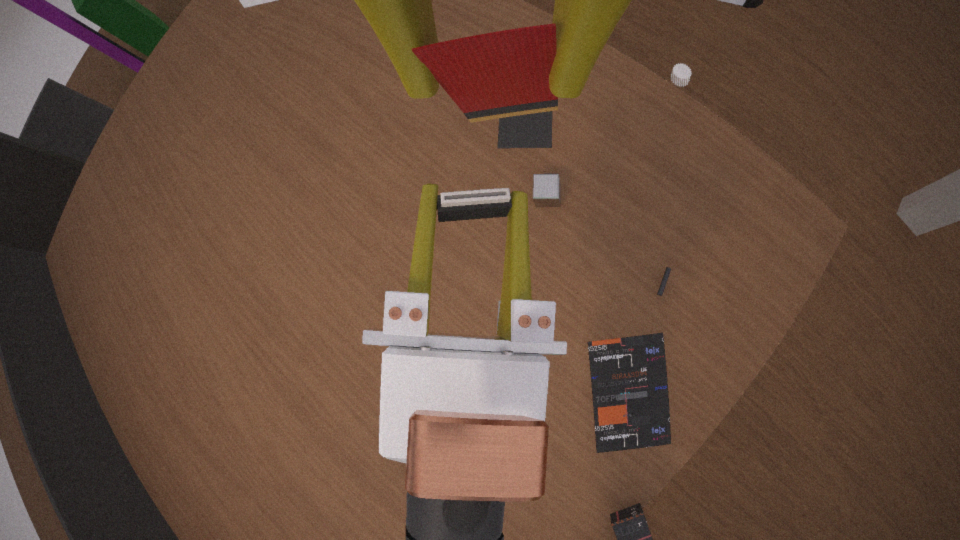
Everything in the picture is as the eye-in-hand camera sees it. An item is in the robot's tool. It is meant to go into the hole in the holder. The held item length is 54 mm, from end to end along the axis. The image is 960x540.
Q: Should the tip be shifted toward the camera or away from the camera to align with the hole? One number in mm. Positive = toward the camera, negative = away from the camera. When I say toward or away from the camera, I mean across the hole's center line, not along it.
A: +1.7
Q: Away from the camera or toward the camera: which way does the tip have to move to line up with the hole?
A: toward
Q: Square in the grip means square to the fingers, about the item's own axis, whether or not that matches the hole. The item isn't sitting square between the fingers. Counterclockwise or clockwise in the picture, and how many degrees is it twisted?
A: Counterclockwise, 7°
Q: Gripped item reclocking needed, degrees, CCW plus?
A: -7°
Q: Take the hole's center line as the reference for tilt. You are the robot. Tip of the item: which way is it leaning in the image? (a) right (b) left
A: a
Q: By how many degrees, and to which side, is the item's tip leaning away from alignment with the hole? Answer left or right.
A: 11 degrees, right
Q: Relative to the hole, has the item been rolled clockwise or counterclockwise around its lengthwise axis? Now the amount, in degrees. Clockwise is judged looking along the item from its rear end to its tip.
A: 0°
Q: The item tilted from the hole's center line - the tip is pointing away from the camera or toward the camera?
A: away
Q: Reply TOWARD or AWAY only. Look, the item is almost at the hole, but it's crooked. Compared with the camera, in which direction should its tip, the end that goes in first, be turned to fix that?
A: TOWARD
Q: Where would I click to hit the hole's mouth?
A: (475, 195)
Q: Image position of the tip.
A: (513, 114)
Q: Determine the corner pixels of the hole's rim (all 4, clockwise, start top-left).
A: (444, 195), (506, 190), (506, 194), (444, 199)
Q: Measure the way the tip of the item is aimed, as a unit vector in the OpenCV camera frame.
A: [0.18, -0.09, 0.98]
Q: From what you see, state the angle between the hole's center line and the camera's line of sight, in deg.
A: 21°
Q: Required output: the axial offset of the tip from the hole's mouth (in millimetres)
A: 66.9 mm
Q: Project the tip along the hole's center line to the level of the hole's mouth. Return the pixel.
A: (488, 194)
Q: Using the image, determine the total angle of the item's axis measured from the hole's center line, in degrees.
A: 22°
